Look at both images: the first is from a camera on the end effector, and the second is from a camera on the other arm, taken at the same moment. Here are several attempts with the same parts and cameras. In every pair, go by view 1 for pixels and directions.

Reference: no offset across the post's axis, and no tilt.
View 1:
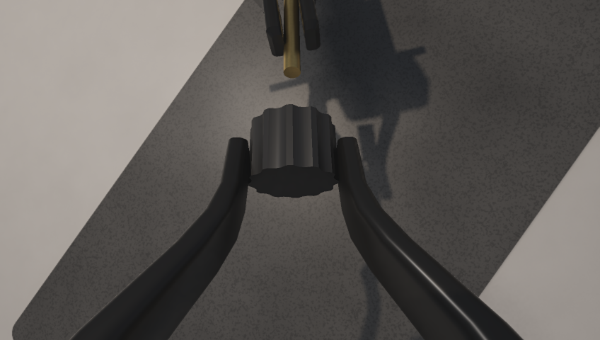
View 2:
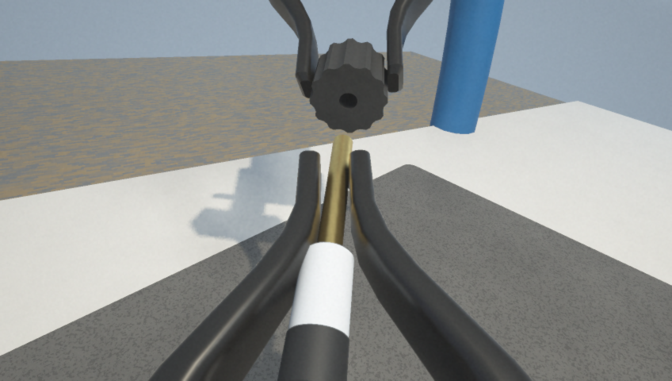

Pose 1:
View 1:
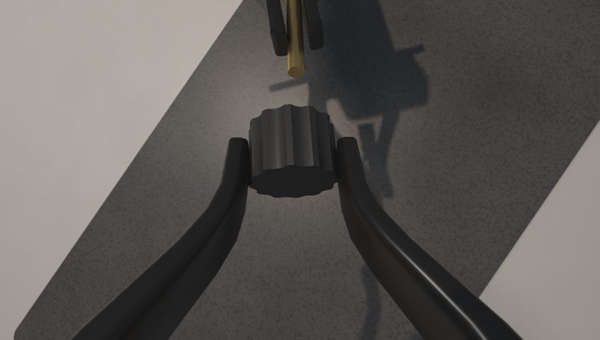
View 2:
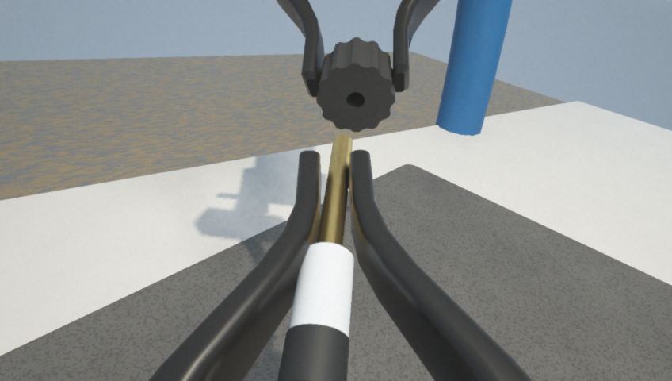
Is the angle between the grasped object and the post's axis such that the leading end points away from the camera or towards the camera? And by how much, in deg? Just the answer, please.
0°
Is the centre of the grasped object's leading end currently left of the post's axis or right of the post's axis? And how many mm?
2.4 mm left
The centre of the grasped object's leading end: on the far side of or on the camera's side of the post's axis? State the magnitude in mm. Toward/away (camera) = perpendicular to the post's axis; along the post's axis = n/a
0.1 mm to the camera's side
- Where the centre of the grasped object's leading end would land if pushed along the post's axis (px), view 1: (289, 72)
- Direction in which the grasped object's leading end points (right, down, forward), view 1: [-0.06, -0.92, 0.40]

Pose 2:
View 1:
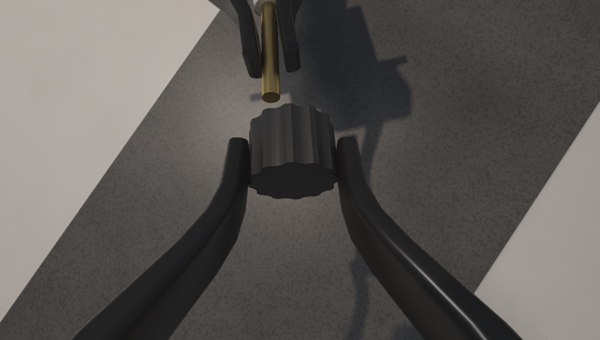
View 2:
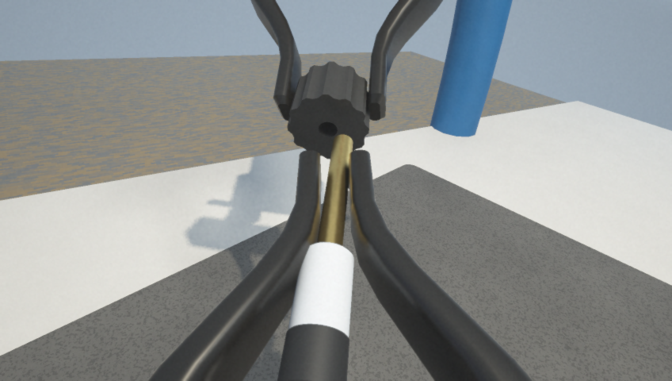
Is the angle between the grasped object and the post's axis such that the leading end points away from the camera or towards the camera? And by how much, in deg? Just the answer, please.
3° away
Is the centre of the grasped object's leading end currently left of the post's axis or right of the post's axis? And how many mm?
5.8 mm right
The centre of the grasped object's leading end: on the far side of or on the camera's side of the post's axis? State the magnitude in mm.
2.7 mm to the far side
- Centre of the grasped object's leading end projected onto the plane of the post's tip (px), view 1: (289, 102)
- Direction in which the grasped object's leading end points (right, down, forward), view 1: [-0.06, -0.90, 0.44]
